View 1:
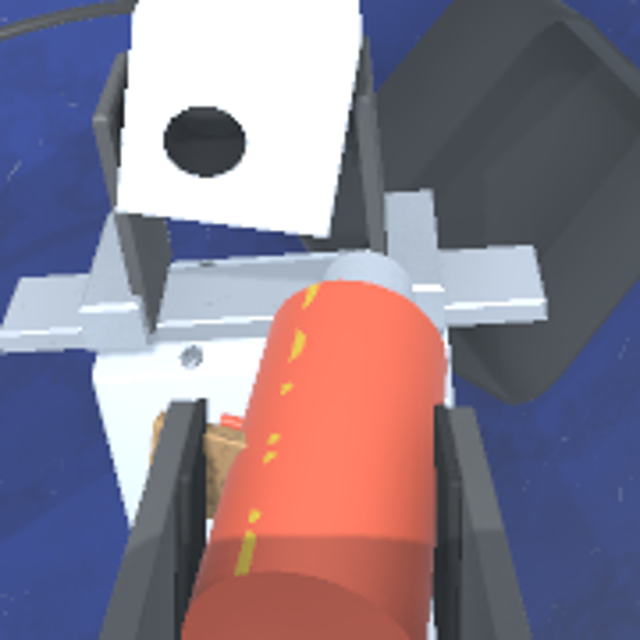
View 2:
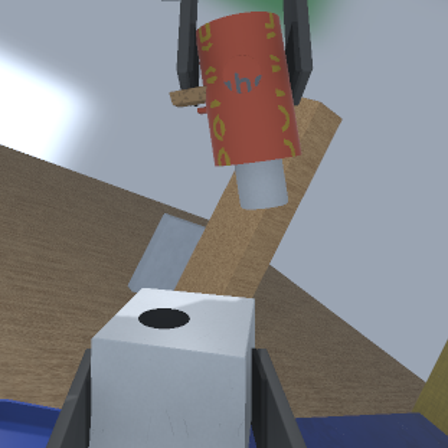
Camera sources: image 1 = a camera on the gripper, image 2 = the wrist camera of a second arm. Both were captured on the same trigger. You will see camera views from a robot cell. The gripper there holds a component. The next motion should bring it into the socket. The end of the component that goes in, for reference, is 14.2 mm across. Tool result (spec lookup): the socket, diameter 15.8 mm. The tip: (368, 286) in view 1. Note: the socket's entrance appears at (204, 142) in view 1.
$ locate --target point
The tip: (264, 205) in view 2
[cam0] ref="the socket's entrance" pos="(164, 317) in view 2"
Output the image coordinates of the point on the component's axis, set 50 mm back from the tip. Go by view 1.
(309, 616)
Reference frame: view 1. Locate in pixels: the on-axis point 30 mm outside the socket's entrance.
(180, 253)
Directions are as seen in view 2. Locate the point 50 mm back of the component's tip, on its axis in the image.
(239, 42)
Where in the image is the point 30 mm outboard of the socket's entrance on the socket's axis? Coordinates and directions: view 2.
(165, 218)
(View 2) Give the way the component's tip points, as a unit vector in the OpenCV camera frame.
[0.14, 0.99, -0.07]
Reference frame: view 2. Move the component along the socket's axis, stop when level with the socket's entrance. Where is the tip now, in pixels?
(264, 325)
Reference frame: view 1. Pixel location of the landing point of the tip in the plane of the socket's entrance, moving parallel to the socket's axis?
(363, 150)
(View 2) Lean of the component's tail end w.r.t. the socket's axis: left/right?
Left
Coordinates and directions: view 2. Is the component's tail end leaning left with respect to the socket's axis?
Yes
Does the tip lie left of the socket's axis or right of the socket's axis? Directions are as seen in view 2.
Right
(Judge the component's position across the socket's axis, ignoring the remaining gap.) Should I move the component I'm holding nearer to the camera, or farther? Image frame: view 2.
I should move it farther.
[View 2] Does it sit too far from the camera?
No.
